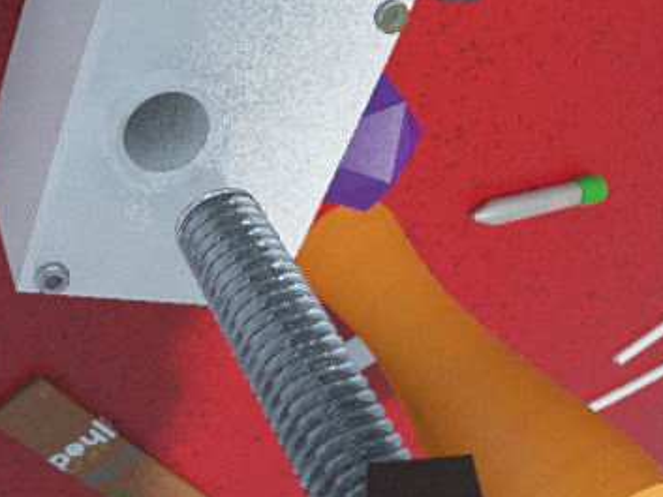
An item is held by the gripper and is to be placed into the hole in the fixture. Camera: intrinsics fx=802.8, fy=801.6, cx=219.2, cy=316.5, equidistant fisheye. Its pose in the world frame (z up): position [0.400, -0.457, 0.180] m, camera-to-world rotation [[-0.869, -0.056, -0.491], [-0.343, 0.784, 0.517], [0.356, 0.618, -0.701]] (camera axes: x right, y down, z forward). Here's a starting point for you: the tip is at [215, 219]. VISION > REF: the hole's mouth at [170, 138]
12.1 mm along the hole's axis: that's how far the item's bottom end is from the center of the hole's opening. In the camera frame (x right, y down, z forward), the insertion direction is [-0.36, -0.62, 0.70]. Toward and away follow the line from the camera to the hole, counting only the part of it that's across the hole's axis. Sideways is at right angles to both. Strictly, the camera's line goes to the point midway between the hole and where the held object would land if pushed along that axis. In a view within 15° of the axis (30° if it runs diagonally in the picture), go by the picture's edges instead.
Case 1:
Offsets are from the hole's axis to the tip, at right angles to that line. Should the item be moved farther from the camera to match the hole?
No
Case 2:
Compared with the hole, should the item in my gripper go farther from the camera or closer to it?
It should go closer to the camera.
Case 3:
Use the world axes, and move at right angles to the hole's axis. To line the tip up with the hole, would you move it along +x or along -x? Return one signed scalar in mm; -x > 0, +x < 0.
-7.6
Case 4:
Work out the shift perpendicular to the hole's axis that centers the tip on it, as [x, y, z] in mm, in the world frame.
[7.6, -8.6, 0.0]
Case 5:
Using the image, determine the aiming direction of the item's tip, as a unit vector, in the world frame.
[0.09, -0.16, -0.98]
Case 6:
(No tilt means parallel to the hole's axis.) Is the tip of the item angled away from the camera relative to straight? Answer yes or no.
no
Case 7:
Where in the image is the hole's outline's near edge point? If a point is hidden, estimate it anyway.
[148, 105]
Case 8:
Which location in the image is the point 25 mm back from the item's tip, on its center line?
[275, 326]
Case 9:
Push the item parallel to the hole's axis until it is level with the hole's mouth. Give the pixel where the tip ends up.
[192, 185]
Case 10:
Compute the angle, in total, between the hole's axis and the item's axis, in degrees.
10 deg
